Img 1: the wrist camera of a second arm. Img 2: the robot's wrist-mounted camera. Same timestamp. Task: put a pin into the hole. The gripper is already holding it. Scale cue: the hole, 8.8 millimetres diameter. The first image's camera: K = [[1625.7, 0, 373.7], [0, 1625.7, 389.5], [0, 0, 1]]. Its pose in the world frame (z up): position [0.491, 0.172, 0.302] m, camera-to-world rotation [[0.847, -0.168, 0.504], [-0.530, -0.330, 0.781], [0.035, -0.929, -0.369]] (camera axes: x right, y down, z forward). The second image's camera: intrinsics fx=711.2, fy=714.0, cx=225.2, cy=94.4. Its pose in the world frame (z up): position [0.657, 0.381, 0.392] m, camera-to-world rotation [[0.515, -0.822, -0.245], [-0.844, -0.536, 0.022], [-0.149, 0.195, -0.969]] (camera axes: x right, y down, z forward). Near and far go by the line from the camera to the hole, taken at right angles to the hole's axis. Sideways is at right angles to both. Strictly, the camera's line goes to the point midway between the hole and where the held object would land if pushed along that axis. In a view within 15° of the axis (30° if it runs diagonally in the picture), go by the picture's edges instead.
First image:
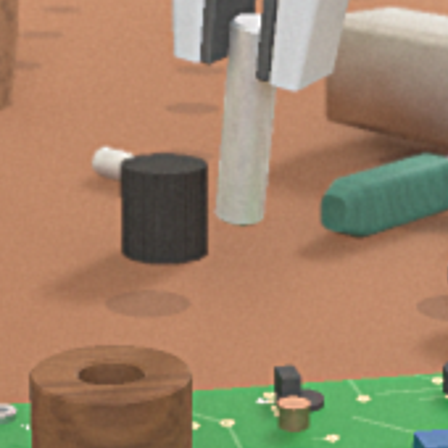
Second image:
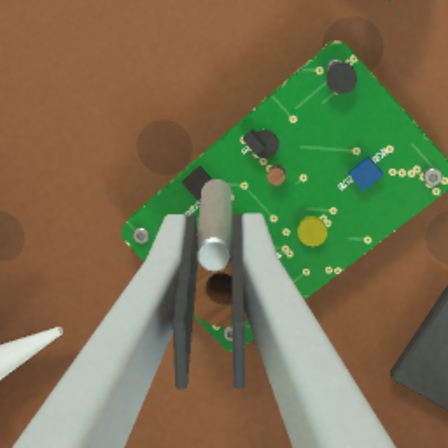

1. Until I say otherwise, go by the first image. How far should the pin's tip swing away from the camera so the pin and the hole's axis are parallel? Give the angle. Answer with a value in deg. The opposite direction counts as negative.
-9
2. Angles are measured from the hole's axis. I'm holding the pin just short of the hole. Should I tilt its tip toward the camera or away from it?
Toward the camera.
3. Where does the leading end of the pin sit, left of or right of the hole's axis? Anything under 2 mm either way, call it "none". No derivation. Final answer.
Right
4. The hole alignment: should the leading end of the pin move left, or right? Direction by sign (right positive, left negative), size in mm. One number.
-18
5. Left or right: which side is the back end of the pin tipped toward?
Right
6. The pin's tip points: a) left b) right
a
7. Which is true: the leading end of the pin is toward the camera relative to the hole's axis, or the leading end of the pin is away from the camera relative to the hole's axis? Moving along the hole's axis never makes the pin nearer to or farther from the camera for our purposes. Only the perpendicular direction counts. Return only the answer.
Away
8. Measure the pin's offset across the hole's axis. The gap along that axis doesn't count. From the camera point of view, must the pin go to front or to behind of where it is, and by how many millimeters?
To front, 25 mm
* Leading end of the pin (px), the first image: (239, 217)
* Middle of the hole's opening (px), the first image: (110, 371)
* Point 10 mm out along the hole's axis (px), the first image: (108, 299)
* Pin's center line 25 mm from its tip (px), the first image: (254, 51)
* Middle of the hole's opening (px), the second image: (221, 289)
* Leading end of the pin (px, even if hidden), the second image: (216, 192)
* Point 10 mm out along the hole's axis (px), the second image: (215, 308)
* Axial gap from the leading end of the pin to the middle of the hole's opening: 14 mm
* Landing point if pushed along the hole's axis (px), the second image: (225, 174)
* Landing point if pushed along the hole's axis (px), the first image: (238, 308)
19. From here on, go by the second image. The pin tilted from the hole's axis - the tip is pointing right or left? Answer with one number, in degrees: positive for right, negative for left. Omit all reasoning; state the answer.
-9
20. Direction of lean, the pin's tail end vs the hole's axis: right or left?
Right
